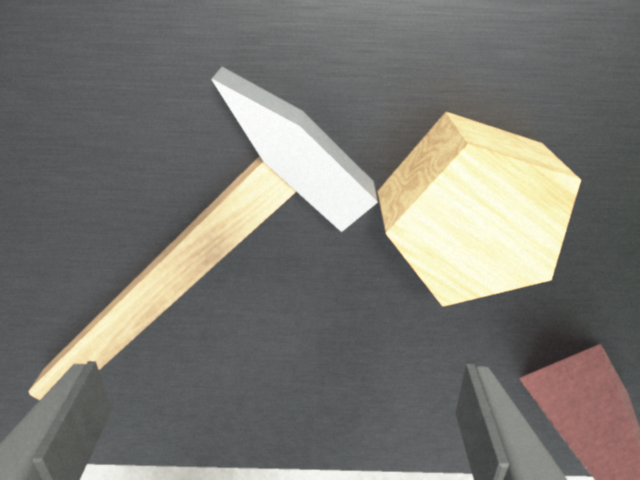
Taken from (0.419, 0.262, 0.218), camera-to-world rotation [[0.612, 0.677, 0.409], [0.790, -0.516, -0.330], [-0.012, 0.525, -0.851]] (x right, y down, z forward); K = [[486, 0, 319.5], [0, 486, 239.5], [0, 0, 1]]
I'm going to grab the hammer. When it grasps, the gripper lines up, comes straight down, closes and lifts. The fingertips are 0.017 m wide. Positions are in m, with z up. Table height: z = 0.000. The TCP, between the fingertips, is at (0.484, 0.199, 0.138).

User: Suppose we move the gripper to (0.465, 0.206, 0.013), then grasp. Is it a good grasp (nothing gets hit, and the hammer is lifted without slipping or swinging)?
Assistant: Yes.
